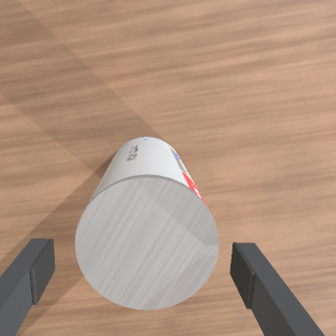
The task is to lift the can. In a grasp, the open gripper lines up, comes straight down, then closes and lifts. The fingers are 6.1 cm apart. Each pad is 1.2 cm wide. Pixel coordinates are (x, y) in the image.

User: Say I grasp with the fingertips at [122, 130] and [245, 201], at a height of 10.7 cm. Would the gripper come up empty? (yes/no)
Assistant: yes
